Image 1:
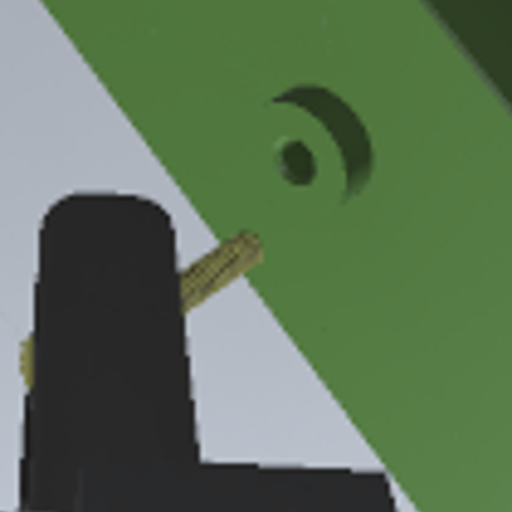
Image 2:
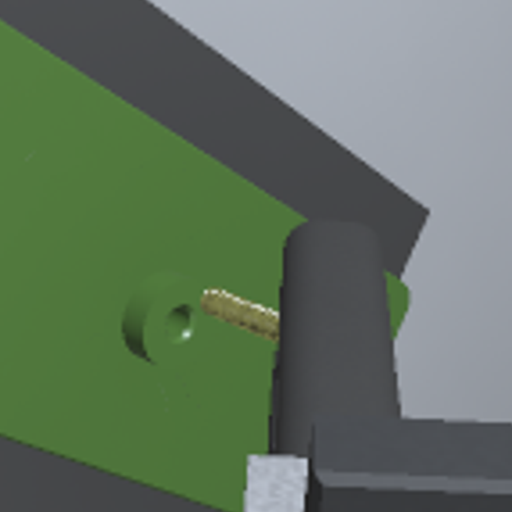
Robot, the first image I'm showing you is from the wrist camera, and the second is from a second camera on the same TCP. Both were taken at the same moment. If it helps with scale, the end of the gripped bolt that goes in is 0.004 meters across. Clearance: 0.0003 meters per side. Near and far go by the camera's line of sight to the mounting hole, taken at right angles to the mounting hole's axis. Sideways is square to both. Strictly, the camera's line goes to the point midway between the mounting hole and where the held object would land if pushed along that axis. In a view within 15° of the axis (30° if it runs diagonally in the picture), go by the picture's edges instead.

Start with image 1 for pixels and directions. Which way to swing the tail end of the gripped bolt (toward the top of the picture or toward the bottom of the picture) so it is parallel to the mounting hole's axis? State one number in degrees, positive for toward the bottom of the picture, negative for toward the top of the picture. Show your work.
Tip at [250, 246]
10 mm back along its center line: [188, 288]
If it were straight, that would be at [188, 288]
The difference has a component of 0.0 px toward the top of the picture
At about 9.91 px/mm, that's 0.0 / 9.91 = 0.0 mm
Its tail end leans asin(0.0 / 10) = 0° that way
So: 0

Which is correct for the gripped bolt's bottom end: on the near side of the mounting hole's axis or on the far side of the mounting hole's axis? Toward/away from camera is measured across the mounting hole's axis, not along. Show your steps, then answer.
Image 1: tip at [250, 246], mounting hole at [294, 160]
Image 2: tip at [210, 300], mounting hole at [180, 324]
Let g be the gap along the axis, d the offset away from image 1's camera, and s the offset downward in image 1
s ≈ 5.0 mm
In image 1 it looks 8.8 mm out along the axis: 0.73 g + 0.68 d - 0.01 s = 8.8
In image 2 it looks -4.7 mm across the axis (down is positive): -0.99 d - 0.12 s = -4.7
Solving: g = 8.3 mm, d = 4.1 mm
So: far side

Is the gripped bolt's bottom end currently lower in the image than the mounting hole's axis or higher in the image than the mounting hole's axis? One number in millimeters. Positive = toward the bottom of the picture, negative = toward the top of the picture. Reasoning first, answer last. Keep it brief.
Tip at [250, 246], mounting hole at [294, 160]
Gap along the axis ≈ 8.3 mm
Pushed straight in, it lands at [298, 213]
Its miss has a component of 46.2 px toward the bottom of the picture
Scale that way ≈ 9.29 px/mm
Offset = 46.2 / 9.29 = 5.0 mm
So: 5.0
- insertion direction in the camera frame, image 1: [0.64, -0.34, 0.69]
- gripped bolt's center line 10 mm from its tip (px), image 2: [257, 319]
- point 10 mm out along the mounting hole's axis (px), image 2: [224, 342]
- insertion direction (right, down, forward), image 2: [-0.75, -0.16, 0.64]
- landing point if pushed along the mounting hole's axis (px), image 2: [174, 285]

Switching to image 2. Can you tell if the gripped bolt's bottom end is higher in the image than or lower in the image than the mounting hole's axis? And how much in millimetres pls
4.8 mm higher
